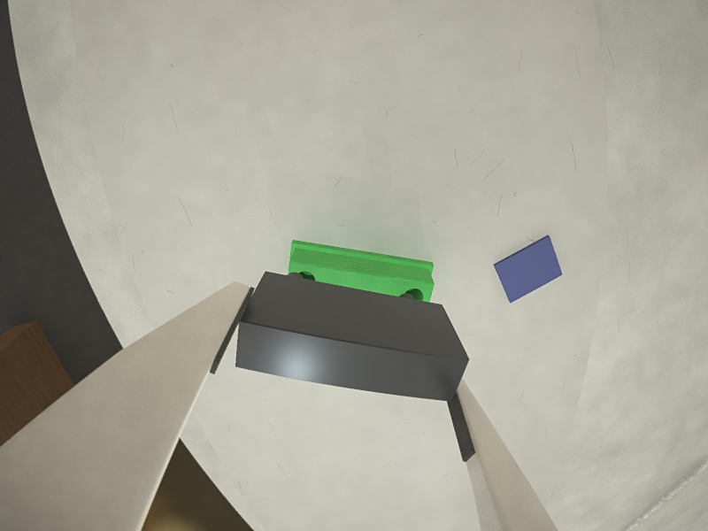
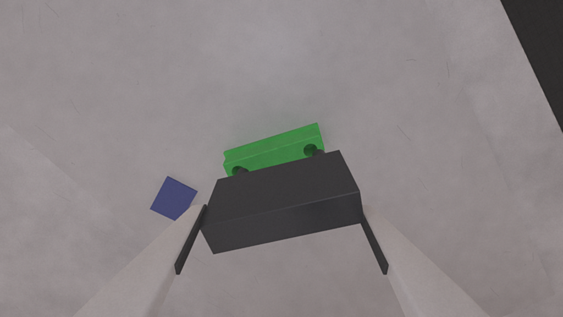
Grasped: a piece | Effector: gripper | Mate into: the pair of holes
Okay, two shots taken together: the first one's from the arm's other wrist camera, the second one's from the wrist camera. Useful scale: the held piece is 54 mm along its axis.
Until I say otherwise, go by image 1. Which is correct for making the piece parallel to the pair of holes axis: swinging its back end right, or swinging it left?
left

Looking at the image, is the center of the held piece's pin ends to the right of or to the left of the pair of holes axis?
left

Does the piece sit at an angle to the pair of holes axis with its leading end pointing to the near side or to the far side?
far side

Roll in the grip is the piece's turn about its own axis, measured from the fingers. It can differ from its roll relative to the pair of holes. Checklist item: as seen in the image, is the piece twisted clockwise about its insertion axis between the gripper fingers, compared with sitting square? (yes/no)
No

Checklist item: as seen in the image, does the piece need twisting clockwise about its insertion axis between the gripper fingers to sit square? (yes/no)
Yes

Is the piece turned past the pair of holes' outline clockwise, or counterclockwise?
clockwise

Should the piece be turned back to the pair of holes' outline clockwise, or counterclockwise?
counterclockwise
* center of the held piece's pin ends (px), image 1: [350, 291]
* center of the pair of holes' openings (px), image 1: [359, 289]
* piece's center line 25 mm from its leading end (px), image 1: [351, 319]
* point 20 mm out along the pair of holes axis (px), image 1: [359, 312]
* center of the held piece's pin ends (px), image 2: [280, 164]
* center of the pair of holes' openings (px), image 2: [273, 161]
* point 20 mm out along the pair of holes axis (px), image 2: [273, 175]
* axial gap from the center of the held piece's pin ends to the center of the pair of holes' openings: 5.1 mm
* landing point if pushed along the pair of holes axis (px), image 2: [280, 160]
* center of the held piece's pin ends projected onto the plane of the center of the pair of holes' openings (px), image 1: [351, 286]
